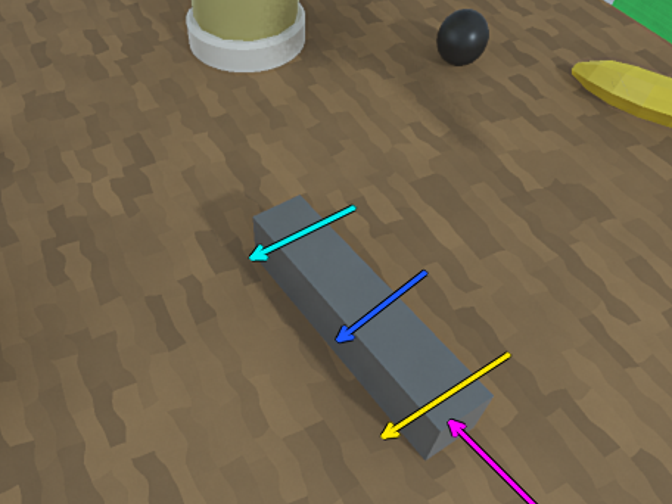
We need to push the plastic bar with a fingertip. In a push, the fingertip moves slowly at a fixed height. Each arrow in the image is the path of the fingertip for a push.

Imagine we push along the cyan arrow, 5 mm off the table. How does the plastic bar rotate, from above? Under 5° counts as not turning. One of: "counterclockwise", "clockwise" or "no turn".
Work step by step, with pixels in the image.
The push goes from (353, 207) to (252, 257).
In the image, it goes mostly left.
The center of mass is at (357, 316). Projected to the push's height, it's at (355, 328).
The push's line passes above the center of mass.
Pushing left, above the center of mass, turns it counterclockwise.
Answer: counterclockwise
